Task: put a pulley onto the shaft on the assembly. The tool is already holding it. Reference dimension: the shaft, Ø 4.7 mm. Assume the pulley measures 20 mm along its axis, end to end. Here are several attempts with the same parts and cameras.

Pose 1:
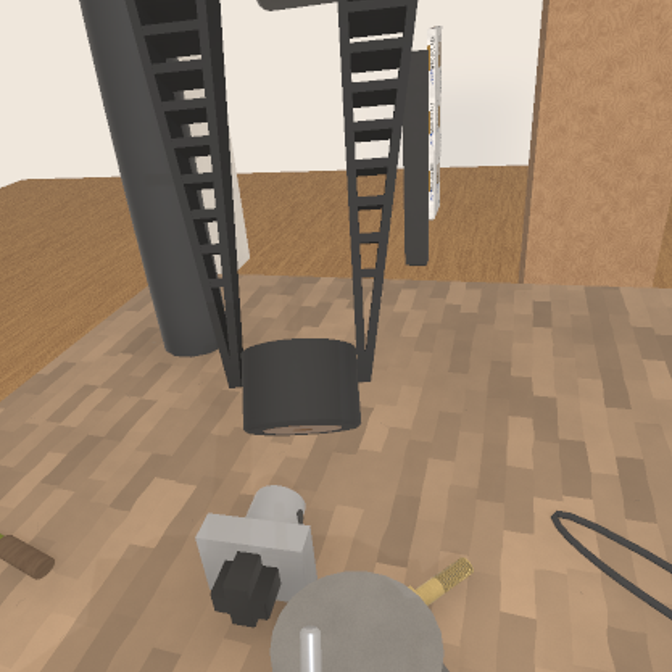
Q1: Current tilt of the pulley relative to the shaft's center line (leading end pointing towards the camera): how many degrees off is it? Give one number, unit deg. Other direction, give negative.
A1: 0
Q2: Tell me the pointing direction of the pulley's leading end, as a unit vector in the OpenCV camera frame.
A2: [0.05, 0.97, -0.23]
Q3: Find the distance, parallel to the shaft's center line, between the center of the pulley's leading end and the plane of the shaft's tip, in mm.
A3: 45.7 mm

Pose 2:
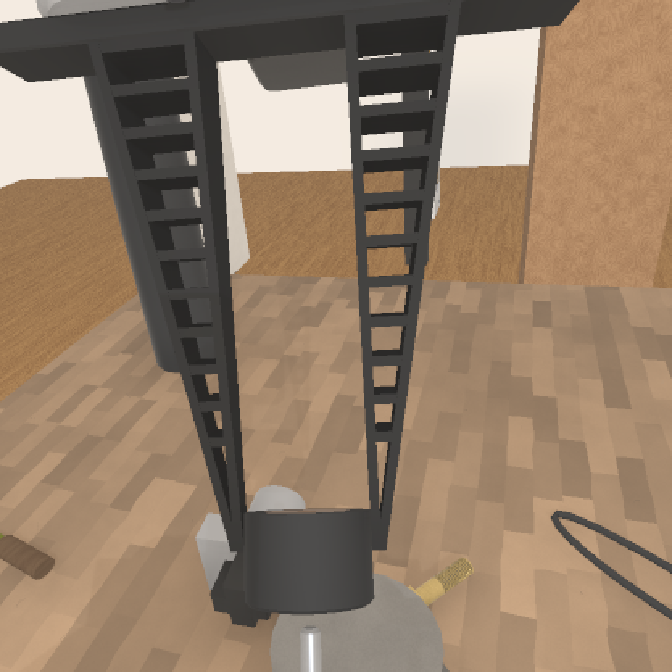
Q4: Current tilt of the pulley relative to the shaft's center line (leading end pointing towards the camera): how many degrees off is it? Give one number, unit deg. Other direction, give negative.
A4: 0
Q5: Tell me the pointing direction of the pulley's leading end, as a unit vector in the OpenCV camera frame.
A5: [0.02, 0.97, -0.22]
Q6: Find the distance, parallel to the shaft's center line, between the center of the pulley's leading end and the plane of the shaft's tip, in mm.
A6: 5.6 mm

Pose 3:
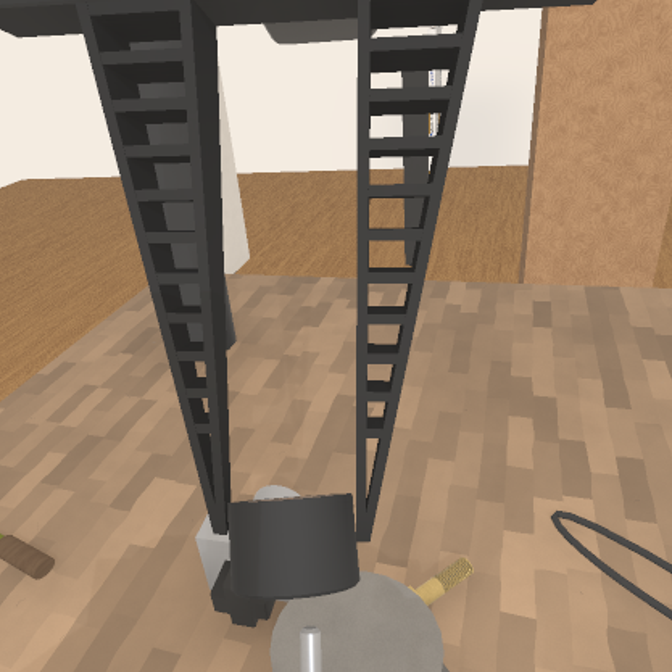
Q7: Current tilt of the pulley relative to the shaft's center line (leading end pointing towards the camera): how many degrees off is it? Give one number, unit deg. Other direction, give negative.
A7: 0
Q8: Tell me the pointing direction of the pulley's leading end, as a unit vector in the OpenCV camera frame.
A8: [0.07, 0.97, -0.22]
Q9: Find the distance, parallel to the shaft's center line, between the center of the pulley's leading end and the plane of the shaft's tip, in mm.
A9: 8.7 mm

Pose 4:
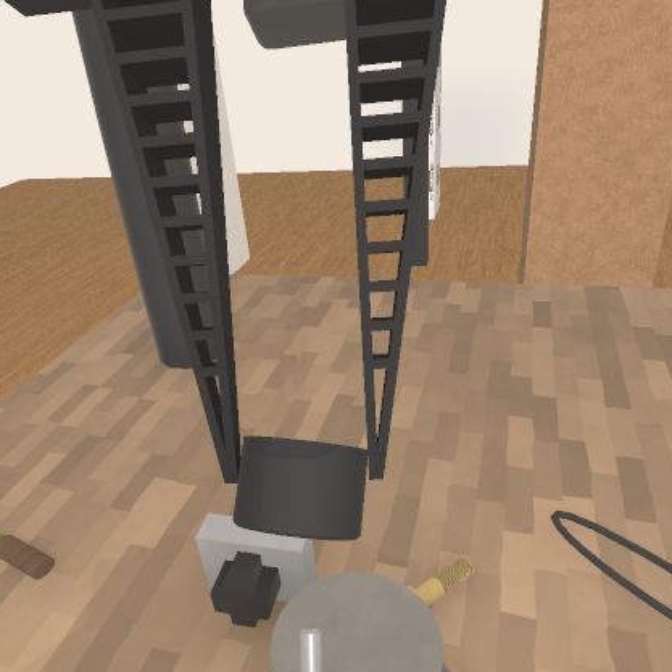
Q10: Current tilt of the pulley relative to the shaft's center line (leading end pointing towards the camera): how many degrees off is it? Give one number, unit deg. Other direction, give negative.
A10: -1
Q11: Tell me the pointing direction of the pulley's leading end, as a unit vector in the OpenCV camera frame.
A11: [-0.11, 0.97, -0.20]
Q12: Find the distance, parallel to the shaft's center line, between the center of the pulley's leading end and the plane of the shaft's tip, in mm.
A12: 21.6 mm

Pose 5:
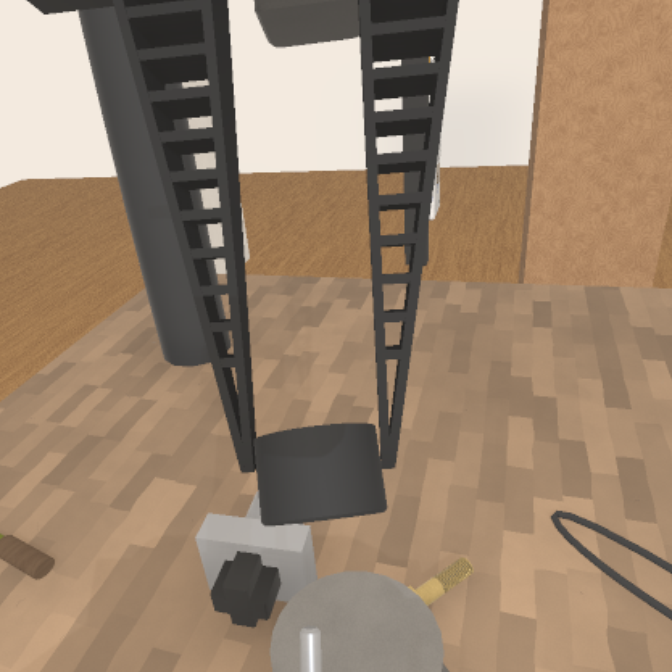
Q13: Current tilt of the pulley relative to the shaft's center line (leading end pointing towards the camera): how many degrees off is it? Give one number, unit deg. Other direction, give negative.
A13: 2
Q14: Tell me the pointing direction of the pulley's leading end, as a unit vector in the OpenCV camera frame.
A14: [0.11, 0.96, -0.26]
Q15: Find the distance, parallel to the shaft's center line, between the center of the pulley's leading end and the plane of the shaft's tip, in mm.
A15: 24.0 mm

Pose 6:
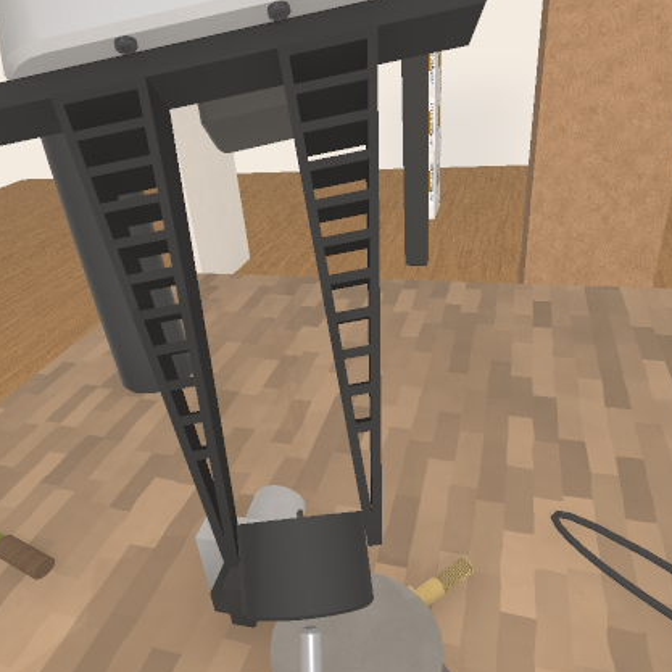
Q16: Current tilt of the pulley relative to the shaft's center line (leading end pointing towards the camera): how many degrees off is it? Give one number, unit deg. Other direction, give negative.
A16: 3
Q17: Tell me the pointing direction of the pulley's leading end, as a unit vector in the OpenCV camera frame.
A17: [0.11, 0.95, -0.28]
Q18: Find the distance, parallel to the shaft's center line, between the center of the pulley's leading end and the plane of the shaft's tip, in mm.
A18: 4.3 mm

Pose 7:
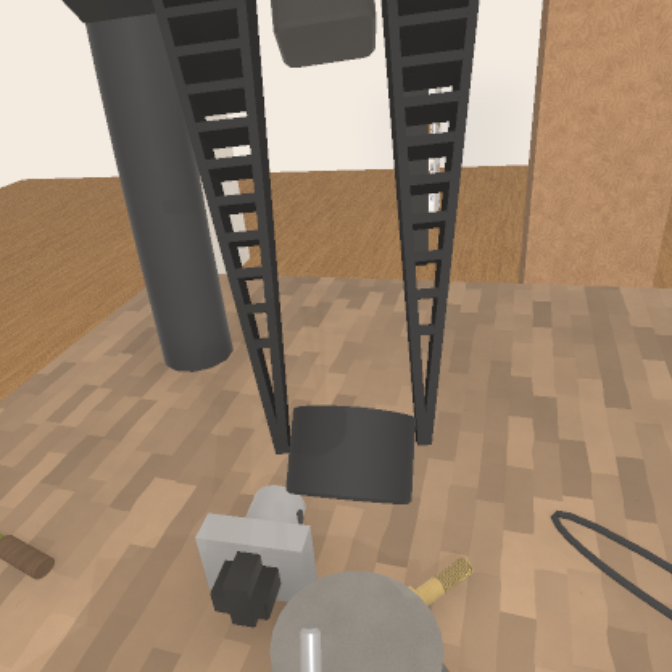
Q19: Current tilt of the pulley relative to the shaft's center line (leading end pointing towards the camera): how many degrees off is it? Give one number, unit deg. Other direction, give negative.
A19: 0
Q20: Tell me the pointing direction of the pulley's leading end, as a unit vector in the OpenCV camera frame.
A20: [-0.09, 0.97, -0.21]
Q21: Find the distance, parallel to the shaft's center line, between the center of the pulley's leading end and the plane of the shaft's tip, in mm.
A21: 28.6 mm

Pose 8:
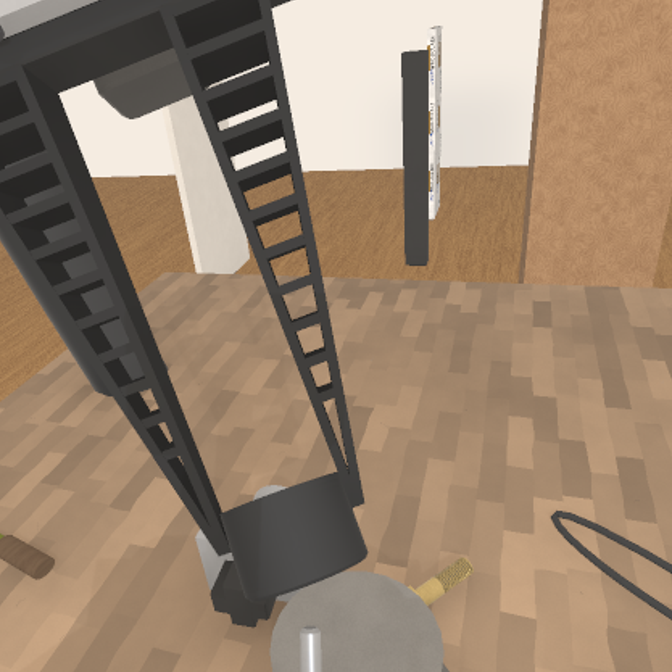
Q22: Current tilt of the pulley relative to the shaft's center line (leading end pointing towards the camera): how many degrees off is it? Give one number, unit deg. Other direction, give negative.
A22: 2
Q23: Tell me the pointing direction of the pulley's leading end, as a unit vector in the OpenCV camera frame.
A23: [0.33, 0.91, -0.24]
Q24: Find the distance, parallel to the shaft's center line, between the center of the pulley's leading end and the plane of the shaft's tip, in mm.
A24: 11.0 mm
